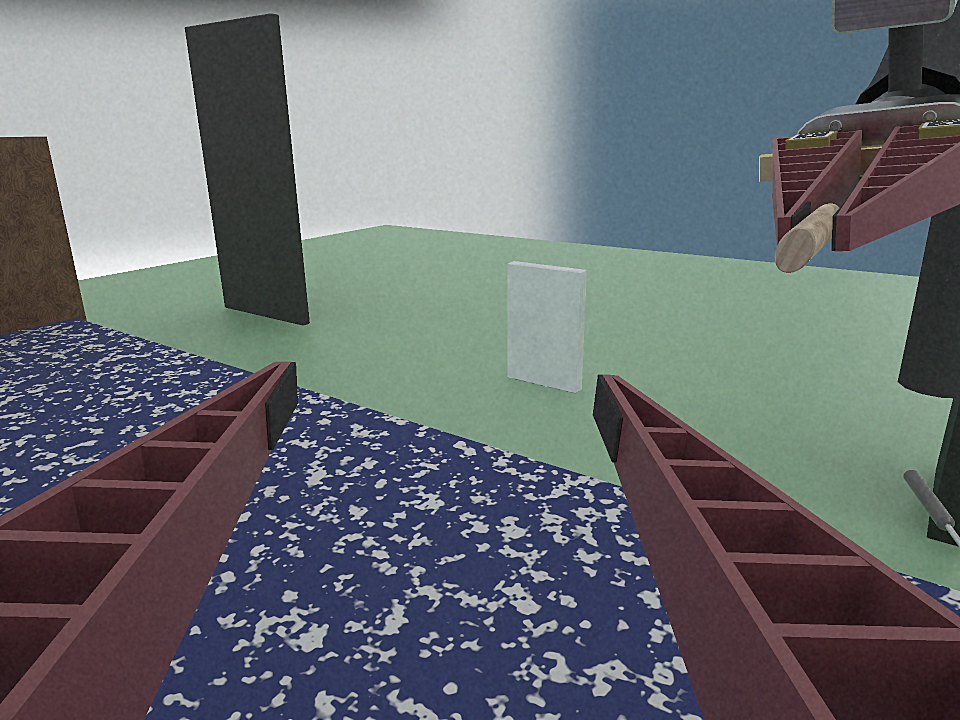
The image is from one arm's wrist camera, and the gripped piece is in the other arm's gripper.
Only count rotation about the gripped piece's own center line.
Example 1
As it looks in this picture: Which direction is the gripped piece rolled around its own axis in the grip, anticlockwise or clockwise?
Clockwise
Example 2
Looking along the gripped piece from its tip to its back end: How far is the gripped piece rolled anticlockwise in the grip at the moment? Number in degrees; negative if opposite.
-27
